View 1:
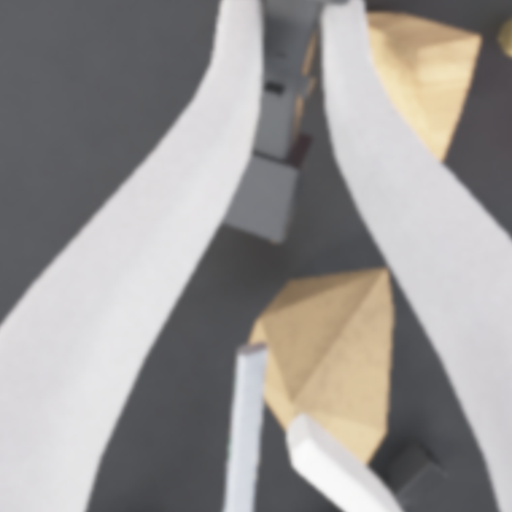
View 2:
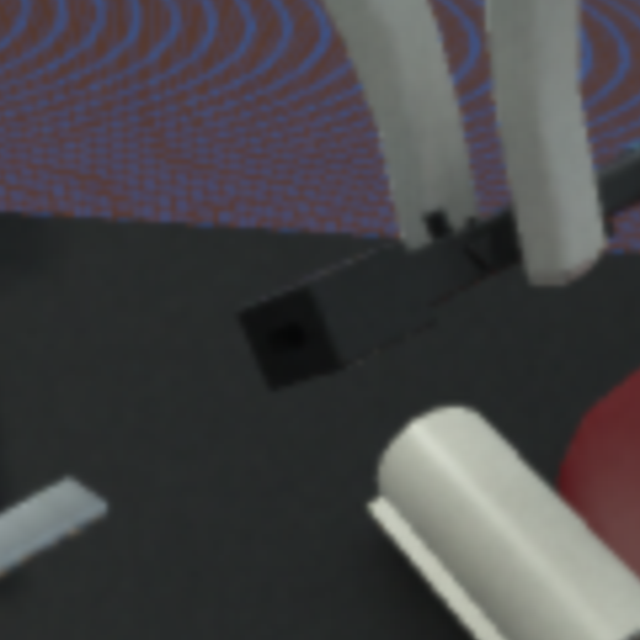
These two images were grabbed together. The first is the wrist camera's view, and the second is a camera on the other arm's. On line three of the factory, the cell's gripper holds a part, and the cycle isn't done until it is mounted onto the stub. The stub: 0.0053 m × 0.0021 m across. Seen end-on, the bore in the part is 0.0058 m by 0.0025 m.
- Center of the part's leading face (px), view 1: (251, 212)
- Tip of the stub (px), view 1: (253, 348)
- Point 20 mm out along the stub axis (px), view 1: (261, 251)
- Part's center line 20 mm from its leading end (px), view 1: (275, 99)
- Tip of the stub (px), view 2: (85, 498)
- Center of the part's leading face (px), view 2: (286, 338)
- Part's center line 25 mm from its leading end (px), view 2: (461, 258)
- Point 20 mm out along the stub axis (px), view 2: (240, 412)
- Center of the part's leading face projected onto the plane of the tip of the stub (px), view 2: (58, 460)
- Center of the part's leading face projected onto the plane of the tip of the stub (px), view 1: (238, 365)
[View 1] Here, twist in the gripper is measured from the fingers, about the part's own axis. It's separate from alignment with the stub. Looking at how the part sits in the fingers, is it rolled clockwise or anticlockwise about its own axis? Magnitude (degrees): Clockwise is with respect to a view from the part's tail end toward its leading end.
15° clockwise
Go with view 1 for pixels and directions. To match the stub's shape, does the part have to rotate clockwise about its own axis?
No
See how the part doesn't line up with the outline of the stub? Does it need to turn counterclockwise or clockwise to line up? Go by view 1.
counterclockwise
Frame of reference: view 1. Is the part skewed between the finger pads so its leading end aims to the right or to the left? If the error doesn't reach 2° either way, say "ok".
Left
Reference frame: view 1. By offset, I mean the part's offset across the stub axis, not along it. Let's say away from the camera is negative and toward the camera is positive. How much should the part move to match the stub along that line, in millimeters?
-3.5 mm
